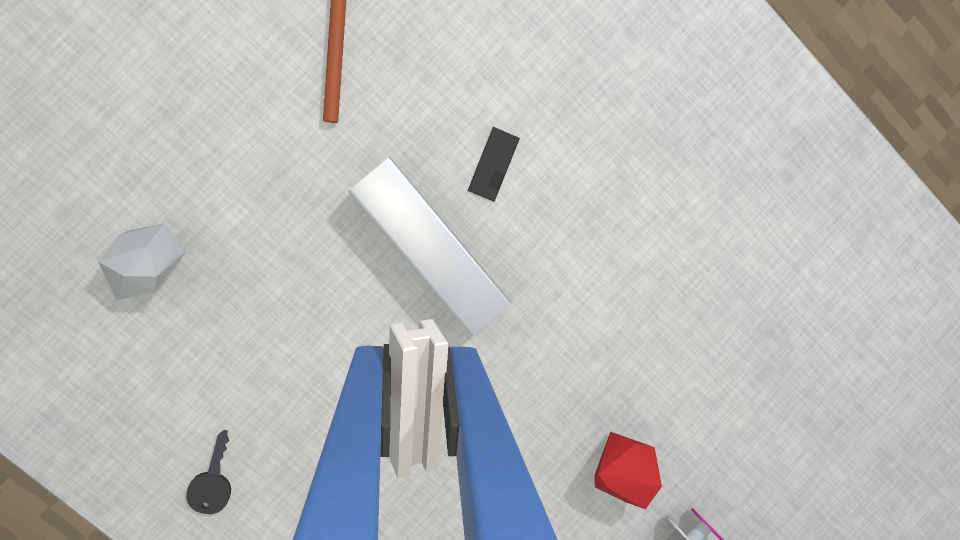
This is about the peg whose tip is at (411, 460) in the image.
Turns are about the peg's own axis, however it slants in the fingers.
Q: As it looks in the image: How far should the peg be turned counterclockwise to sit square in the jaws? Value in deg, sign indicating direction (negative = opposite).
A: -16

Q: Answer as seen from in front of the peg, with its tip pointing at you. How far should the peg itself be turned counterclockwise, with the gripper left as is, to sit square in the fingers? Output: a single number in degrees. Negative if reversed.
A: 16

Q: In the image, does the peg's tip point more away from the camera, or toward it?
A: away

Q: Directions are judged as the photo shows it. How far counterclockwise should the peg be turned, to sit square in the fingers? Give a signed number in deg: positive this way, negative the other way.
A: -16
